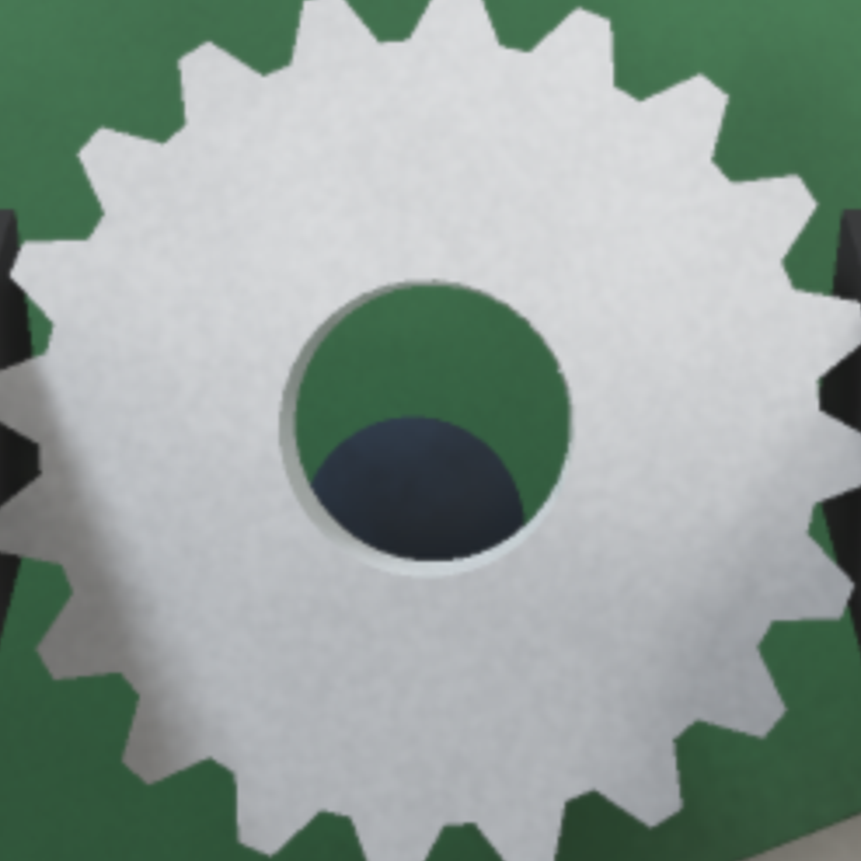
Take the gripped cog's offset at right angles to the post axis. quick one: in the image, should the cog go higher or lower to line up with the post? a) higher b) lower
b

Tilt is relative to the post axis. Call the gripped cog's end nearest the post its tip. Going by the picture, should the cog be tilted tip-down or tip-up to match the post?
tip-down

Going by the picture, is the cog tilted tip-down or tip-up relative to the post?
tip-up

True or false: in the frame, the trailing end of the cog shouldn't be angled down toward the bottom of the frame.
True

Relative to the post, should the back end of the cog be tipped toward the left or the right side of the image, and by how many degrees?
Toward the right side, 5 degrees

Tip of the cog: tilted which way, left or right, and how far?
5° to the right

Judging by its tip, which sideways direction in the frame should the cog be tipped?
Left
